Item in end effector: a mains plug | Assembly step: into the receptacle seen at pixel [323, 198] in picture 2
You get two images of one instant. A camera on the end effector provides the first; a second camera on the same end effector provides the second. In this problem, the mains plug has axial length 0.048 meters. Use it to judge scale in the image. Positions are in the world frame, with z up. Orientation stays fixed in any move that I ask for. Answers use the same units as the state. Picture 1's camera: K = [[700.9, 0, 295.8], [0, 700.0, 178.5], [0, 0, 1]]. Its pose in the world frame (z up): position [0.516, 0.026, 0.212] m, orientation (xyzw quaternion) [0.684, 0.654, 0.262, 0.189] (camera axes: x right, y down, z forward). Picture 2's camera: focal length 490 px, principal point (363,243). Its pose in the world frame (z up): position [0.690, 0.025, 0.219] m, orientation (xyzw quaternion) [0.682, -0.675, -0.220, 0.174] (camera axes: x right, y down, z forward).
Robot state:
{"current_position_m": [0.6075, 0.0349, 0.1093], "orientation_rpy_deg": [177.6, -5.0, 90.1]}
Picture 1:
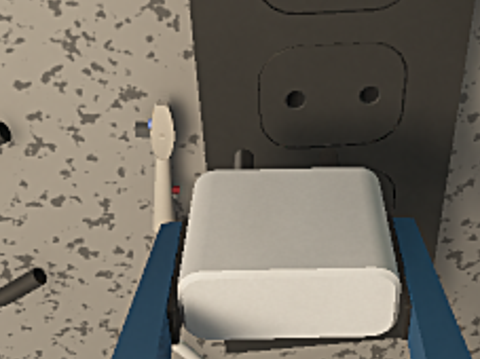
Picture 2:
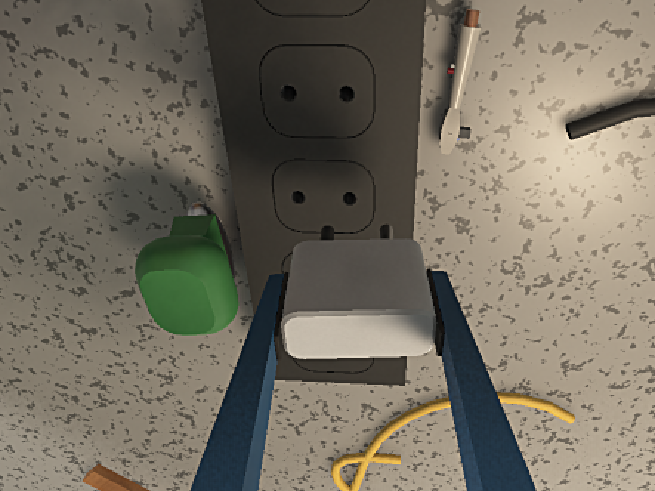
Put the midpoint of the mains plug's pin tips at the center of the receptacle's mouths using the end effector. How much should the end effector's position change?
[-0.0006, 0.0141, -0.0228]
